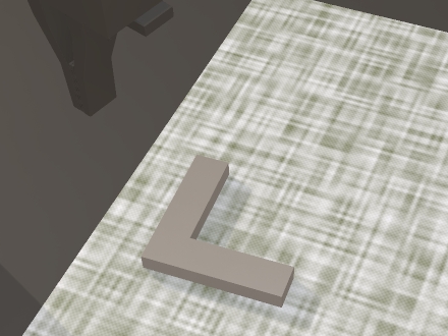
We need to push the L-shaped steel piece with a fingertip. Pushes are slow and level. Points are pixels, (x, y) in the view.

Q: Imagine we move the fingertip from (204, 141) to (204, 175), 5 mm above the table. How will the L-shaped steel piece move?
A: It slides along with almost no turn.
